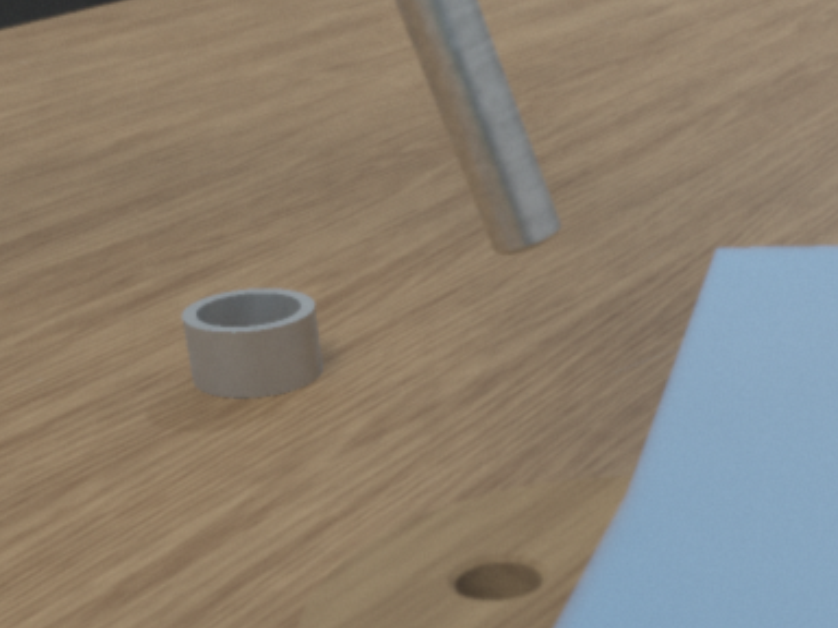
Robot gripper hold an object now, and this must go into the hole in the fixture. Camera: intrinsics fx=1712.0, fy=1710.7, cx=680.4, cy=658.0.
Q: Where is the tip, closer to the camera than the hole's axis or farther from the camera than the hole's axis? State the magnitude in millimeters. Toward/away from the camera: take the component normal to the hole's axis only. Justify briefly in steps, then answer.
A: Tip at (529, 242), hole at (497, 576)
Gap along the axis ≈ 37.4 mm
Pushed straight in, it lands at (547, 521)
Its miss has a component of 51.8 px farther from the camera
Scale that way ≈ 3.51 px/mm
Offset = 51.8 / 3.51 = 14.8 mm
=> Farther, 14.8 mm
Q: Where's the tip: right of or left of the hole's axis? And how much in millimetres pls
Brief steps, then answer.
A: Tip at (529, 242), hole at (497, 576)
Gap along the axis ≈ 37.4 mm
Pushed straight in, it lands at (547, 521)
Its miss has a component of 53.3 px right
Scale that way ≈ 7.85 px/mm
Offset = 53.3 / 7.85 = 6.8 mm
=> Right, 6.8 mm
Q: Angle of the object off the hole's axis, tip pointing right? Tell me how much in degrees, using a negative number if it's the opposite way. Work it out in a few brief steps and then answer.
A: Tip at (529, 242)
20 mm back along its center line: (466, 79)
If it were straight, that would be at (518, 70)
The difference has a component of 52.2 px left
At about 8.72 px/mm, that's 52.2 / 8.72 = 6.0 mm
Its top leans asin(6.0 / 20) = 17° that way, so its tip points right
=> 17
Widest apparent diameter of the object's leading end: 62 px
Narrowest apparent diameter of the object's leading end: 13 px
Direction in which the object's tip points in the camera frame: [0.32, 0.83, 0.45]
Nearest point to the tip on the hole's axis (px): (473, 284)
